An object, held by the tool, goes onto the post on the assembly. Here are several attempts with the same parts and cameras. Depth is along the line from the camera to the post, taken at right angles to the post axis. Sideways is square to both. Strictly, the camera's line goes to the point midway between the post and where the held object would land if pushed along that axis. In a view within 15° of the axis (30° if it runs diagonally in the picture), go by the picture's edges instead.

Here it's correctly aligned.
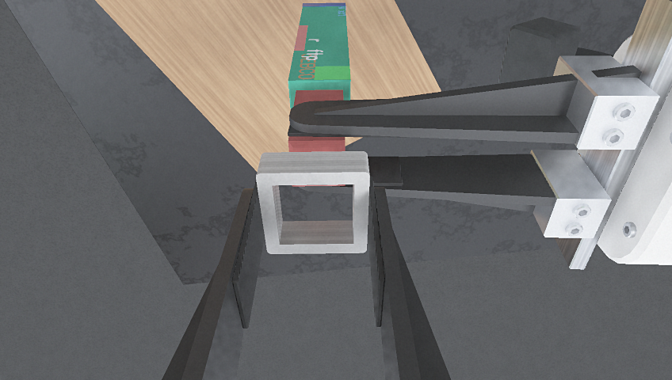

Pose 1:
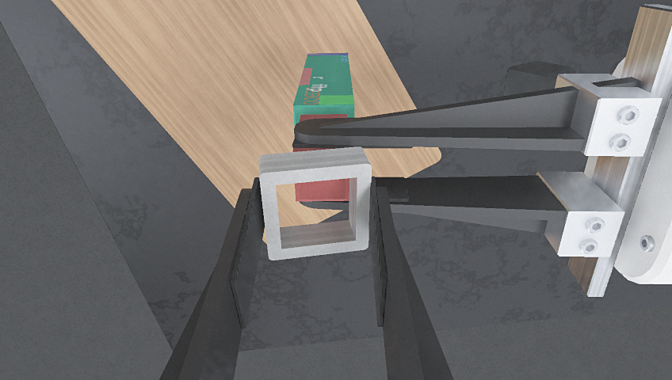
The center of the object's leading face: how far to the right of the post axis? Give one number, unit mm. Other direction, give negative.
-2.2
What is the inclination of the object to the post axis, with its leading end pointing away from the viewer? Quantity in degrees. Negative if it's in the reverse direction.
-4.3
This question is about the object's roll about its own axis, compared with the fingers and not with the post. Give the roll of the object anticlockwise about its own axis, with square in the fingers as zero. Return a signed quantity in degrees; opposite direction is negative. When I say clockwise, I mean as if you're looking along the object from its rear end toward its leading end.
-0.4
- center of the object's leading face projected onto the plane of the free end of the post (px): (314, 179)

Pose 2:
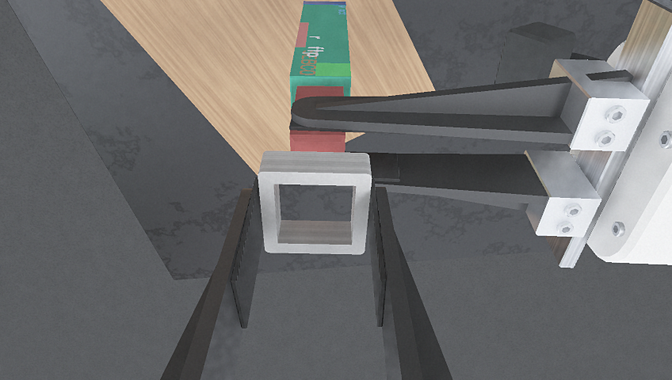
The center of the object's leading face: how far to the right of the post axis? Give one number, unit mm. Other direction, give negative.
0.0
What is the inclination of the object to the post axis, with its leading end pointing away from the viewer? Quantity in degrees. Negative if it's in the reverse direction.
0.0
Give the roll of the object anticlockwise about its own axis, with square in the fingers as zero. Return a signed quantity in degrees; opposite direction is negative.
-2.5
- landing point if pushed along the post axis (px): (317, 160)

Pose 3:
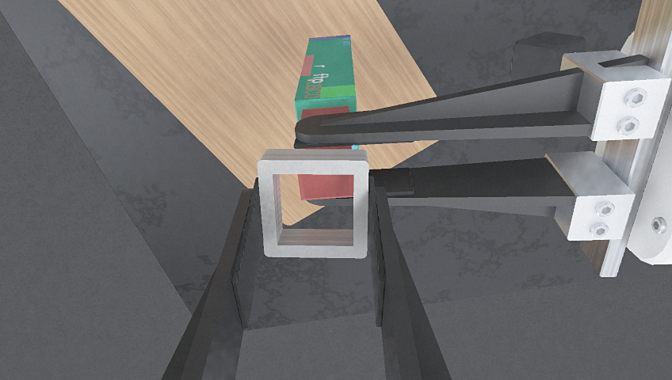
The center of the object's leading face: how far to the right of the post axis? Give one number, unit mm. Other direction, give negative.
-2.1
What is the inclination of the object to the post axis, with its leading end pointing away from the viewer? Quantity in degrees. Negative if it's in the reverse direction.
8.6
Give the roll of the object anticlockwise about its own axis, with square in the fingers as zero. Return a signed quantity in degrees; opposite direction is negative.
-0.2
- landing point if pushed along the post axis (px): (318, 178)

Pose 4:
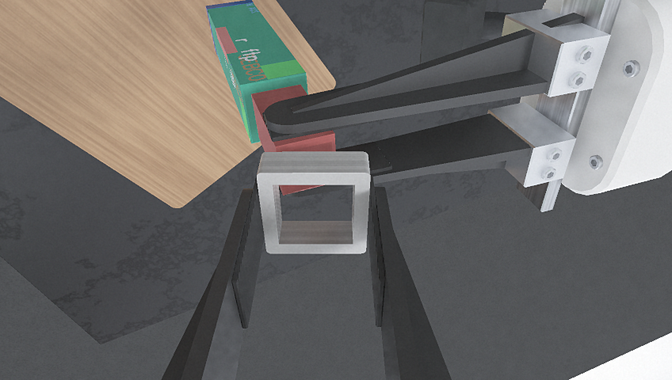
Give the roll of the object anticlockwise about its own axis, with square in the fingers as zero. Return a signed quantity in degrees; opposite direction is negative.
-0.8
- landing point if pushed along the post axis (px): (311, 183)

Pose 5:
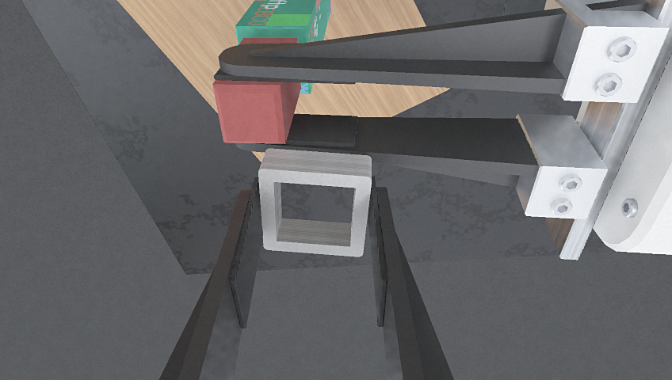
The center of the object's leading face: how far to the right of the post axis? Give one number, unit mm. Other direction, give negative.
23.6
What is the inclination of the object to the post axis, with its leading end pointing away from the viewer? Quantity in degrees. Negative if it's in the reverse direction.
0.0
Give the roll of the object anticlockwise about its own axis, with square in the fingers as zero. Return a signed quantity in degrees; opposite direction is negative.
-3.5
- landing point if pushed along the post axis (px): (317, 189)

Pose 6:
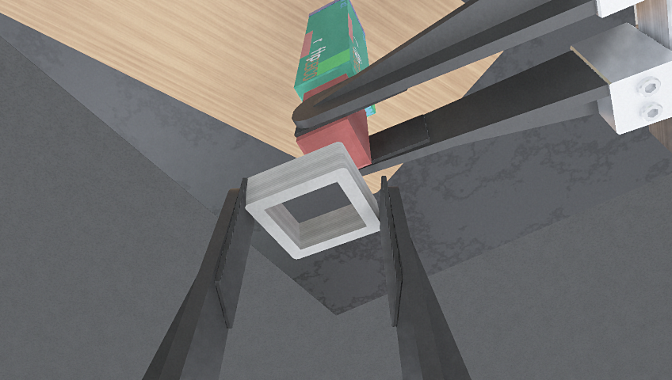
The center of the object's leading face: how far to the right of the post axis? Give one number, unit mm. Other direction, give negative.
-5.3
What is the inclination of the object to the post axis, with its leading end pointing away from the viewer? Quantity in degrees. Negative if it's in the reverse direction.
-10.7
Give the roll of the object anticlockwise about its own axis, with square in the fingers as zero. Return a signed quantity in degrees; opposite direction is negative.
23.1
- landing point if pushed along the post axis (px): (316, 167)

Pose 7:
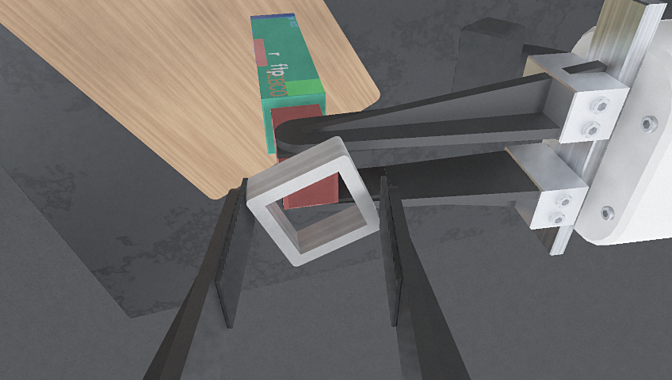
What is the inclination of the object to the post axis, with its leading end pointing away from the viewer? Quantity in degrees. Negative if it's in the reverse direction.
0.0
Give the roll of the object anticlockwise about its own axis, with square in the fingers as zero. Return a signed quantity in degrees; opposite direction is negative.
22.6
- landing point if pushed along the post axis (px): (310, 181)
